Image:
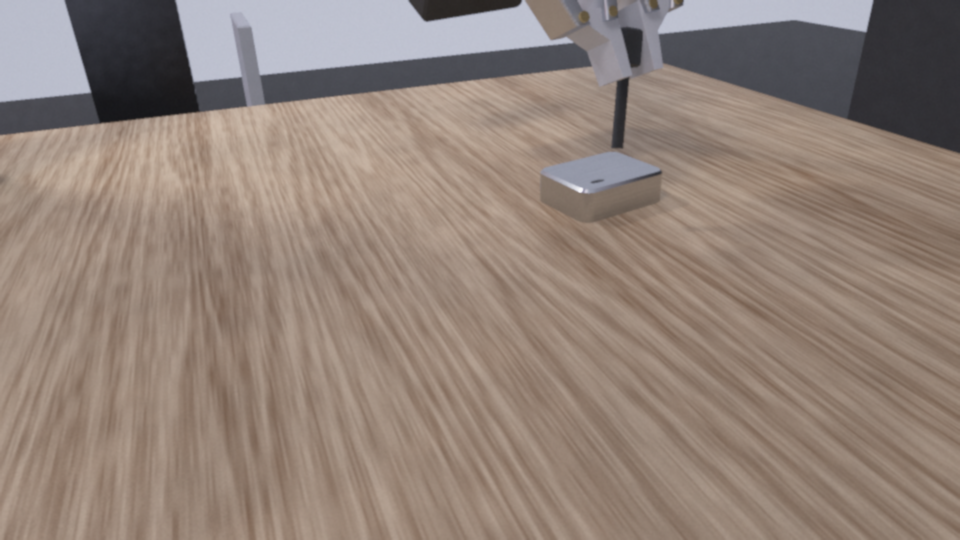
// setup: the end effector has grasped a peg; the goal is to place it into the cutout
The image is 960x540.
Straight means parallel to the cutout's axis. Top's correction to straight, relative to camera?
18° toward the camera.
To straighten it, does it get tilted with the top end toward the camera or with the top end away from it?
Top toward
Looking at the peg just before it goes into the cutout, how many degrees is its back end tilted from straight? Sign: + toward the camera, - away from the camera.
-18°
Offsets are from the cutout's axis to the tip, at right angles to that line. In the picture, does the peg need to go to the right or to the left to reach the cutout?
It needs to go to the left.
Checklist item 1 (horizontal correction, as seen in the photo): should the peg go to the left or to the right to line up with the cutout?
Left
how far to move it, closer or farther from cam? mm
farther, 7.8 mm
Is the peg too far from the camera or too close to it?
Too close to the camera, by 7.8 mm.
